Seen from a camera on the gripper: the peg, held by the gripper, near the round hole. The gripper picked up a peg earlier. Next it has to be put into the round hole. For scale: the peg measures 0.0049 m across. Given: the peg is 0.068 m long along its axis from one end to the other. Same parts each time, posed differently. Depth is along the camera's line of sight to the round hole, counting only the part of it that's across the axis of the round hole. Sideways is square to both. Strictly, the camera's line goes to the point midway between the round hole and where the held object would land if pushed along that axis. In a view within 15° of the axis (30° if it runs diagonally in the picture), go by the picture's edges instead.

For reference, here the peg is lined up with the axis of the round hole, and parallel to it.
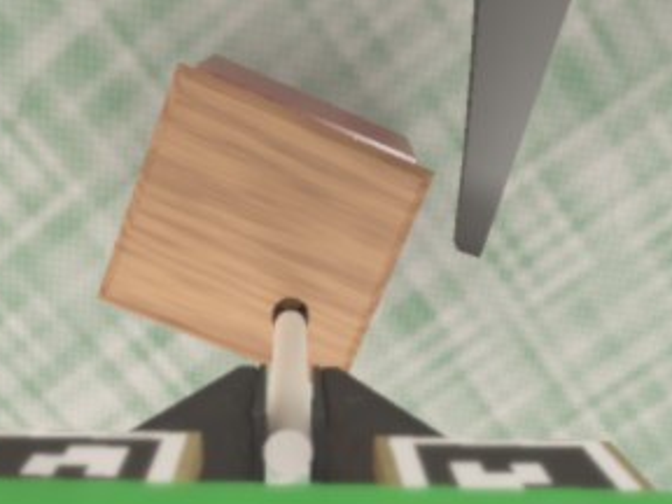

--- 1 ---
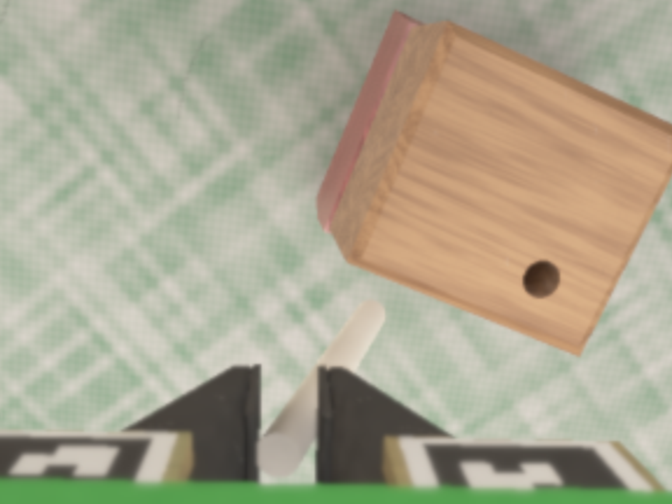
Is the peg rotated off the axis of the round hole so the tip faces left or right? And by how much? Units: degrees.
Right, 15°

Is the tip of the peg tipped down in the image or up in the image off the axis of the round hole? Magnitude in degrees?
0°
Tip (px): (370, 314)
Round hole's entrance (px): (541, 279)

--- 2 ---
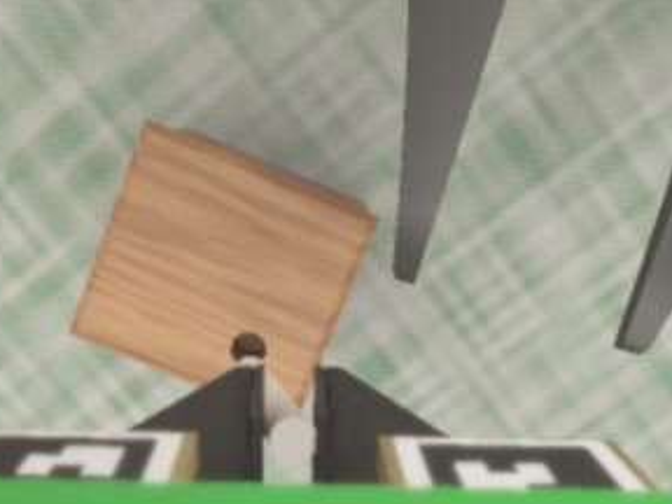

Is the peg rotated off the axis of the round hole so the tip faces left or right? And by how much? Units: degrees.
Left, 6°

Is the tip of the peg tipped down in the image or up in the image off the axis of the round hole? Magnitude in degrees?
Down, 2°
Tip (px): (250, 371)
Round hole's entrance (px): (248, 349)

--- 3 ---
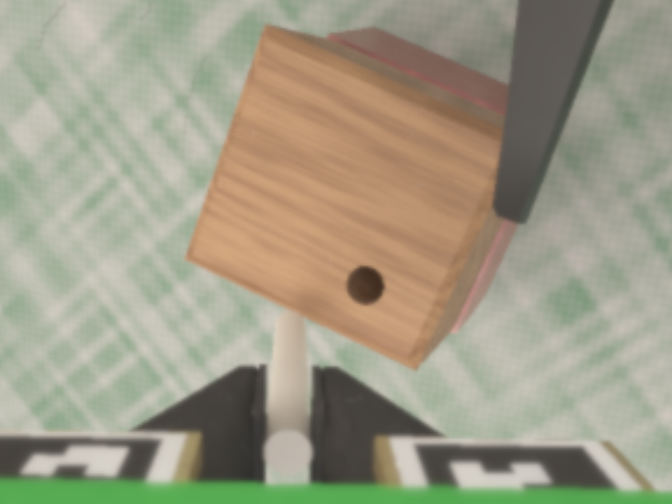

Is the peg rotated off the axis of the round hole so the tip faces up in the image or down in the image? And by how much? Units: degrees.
Up, 10°

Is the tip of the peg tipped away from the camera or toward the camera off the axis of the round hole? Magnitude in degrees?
Away, 15°
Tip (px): (290, 325)
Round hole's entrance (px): (365, 285)

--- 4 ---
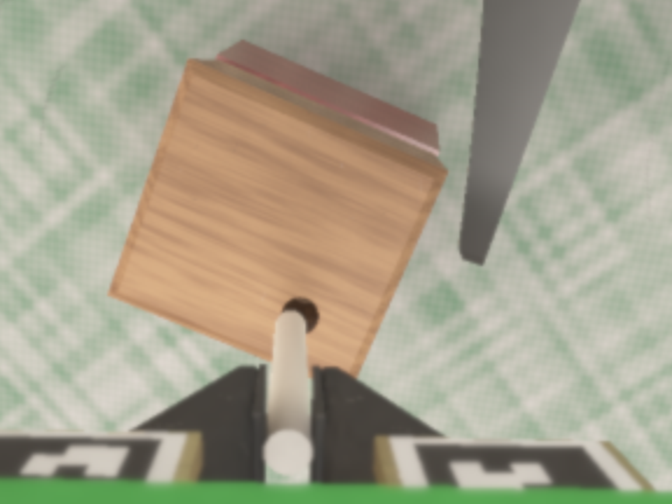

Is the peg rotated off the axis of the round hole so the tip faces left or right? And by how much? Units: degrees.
Left, 4°

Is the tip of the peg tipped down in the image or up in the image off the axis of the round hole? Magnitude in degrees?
Down, 2°
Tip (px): (290, 325)
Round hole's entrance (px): (300, 316)

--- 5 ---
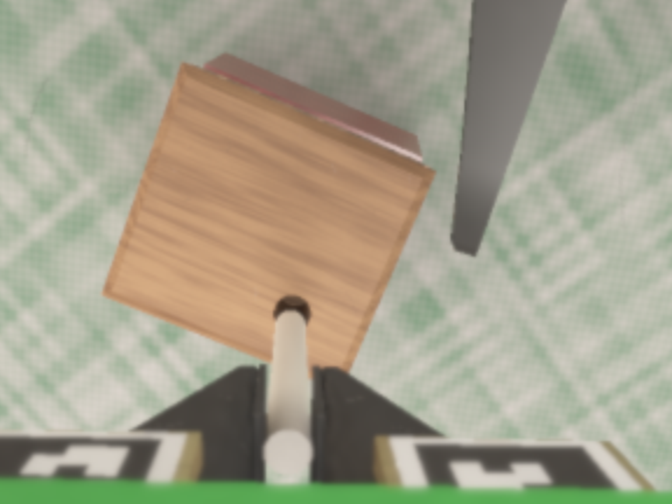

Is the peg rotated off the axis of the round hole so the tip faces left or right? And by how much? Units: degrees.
Left, 2°

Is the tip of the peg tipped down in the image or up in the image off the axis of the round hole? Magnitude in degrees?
0°
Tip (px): (290, 325)
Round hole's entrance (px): (292, 313)

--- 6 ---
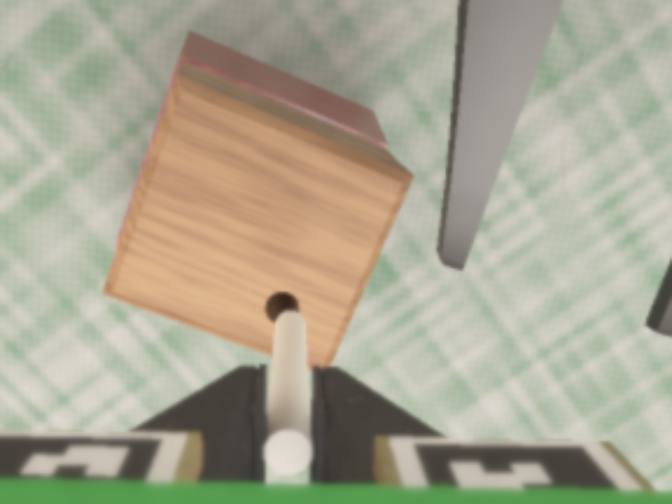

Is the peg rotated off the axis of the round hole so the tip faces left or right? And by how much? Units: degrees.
Right, 3°

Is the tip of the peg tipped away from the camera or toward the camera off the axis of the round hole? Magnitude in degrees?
Away, 7°
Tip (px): (290, 325)
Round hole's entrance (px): (282, 308)

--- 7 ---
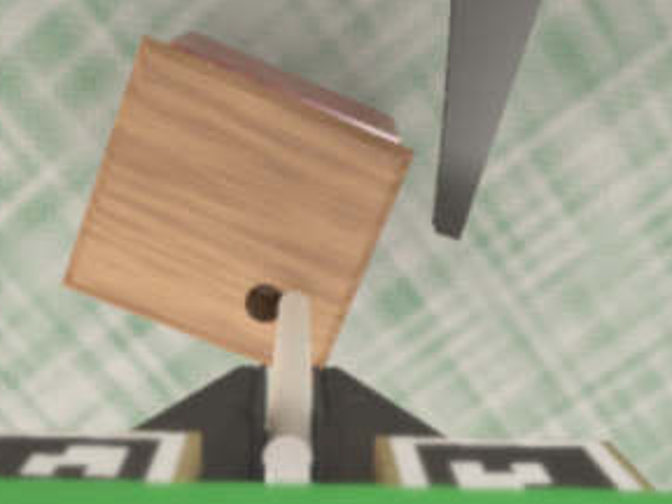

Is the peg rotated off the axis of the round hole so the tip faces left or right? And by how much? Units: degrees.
0°

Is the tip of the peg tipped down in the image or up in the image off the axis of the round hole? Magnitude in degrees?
Up, 3°
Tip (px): (294, 306)
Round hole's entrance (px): (264, 303)
